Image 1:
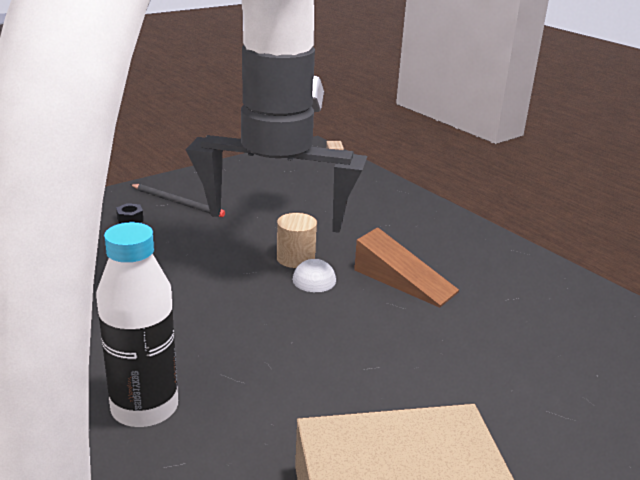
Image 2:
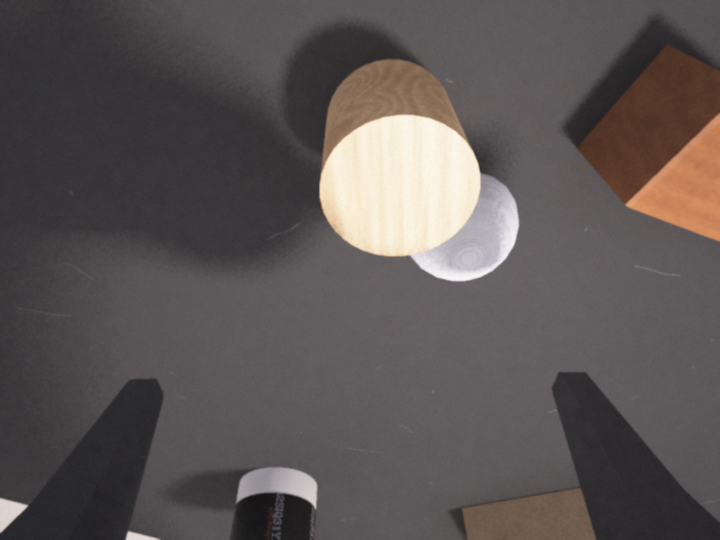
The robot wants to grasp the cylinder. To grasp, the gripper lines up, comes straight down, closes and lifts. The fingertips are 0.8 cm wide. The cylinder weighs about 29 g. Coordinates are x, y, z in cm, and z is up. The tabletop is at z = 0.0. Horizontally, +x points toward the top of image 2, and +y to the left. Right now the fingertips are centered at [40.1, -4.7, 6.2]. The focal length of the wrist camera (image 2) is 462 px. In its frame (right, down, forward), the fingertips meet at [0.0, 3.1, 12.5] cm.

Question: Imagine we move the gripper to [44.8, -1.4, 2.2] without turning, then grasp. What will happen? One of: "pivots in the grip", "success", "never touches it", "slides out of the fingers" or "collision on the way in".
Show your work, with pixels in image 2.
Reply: Open fingertips: [33, 159] and [428, 154]
Their height above the table: 2.2 cm
Way in: a finger hits the cylinder at [461, 176].
Answer: collision on the way in
